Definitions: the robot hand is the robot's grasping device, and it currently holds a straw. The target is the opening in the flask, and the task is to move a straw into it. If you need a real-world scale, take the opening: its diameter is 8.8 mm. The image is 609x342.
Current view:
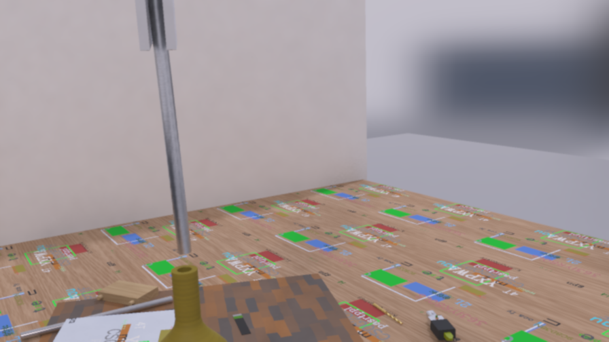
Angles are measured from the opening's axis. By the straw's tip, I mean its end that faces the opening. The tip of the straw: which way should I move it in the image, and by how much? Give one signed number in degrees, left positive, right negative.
2°
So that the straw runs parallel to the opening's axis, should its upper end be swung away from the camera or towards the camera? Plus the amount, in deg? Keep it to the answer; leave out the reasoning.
0°
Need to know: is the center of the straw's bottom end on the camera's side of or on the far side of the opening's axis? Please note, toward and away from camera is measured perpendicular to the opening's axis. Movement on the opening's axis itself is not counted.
camera's side
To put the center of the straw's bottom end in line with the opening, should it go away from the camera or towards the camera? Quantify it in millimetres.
3 mm away
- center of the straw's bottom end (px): (184, 252)
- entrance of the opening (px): (184, 269)
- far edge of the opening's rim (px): (184, 267)
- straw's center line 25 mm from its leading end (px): (180, 211)
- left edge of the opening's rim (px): (176, 270)
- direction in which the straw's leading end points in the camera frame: [0.07, 0.97, 0.21]
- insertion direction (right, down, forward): [0.03, 0.98, 0.20]
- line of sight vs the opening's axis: 70°
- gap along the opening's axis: 12 mm
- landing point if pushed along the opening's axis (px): (186, 271)
